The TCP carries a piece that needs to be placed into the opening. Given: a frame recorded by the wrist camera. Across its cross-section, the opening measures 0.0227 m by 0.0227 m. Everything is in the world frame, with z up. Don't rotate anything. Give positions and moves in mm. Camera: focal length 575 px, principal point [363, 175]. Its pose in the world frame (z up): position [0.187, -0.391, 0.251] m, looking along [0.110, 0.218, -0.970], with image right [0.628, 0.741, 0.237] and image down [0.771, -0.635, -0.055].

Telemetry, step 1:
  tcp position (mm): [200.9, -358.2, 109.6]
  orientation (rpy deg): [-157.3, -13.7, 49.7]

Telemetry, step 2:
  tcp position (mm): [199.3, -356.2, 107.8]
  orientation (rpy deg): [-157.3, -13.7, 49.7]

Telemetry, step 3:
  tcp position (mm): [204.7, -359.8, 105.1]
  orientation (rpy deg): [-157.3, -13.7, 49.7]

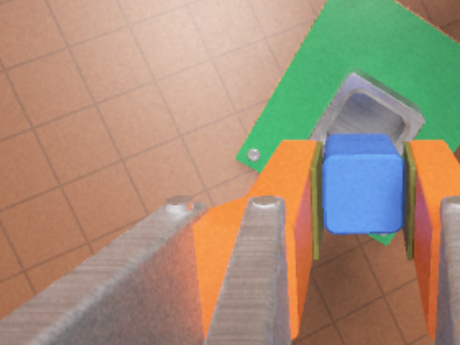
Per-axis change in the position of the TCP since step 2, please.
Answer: [5.4, -3.6, -2.7]
